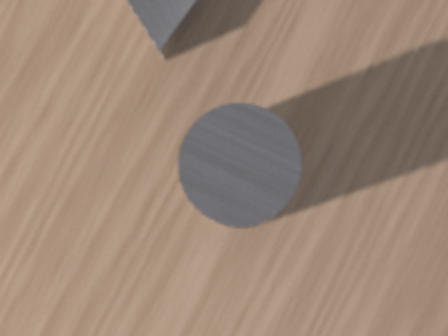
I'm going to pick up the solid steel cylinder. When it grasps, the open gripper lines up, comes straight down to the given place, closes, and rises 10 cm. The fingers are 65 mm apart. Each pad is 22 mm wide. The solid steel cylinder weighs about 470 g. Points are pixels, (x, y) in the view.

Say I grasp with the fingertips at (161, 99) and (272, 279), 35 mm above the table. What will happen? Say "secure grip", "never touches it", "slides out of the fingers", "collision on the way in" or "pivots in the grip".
secure grip
